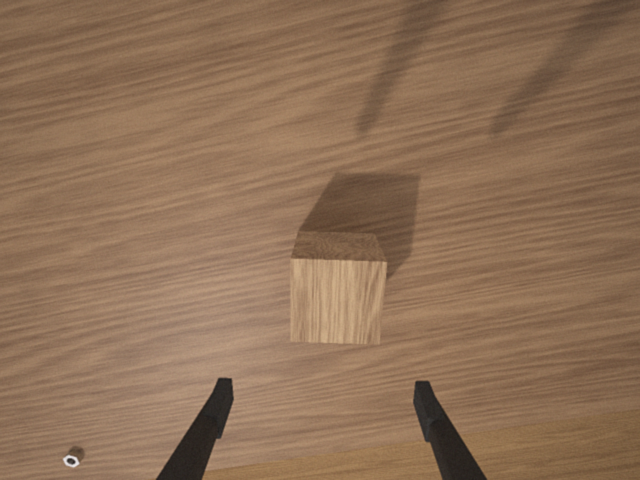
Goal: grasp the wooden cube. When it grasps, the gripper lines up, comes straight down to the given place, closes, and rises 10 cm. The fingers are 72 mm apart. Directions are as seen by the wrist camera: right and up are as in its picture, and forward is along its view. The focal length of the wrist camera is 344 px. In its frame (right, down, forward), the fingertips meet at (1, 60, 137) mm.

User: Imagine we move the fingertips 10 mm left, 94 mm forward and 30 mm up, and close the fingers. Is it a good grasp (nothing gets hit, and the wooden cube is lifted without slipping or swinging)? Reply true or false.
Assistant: false
